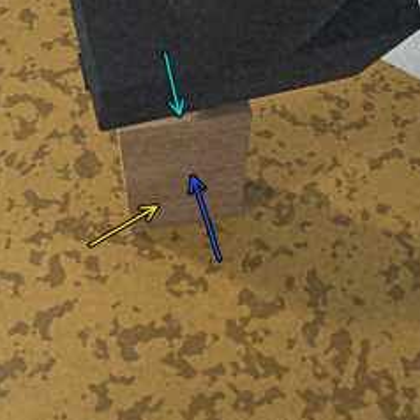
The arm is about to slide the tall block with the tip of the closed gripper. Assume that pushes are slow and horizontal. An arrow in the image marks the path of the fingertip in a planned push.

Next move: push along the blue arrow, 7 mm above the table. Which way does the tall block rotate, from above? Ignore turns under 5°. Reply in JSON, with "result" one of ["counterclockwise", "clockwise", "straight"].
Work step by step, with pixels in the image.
The push goes from (219, 260) to (193, 177).
In the image, it goes mostly up.
The center of mass is at (180, 153). Projected to the push's height, it's at (181, 193).
The push's line passes right of the center of mass.
Pushing up, right of the center of mass, turns it counterclockwise.
Answer: {"result": "counterclockwise"}
